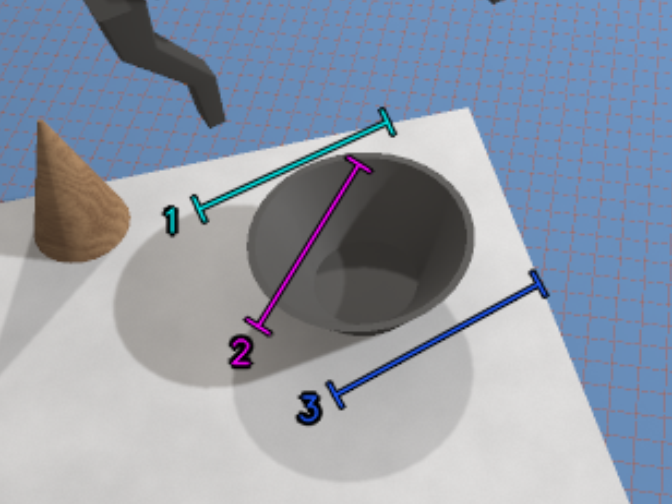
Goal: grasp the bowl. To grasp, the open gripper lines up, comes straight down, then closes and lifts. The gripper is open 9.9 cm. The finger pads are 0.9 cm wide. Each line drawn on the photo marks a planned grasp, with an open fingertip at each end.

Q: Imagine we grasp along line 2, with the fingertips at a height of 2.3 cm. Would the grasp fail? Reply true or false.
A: false
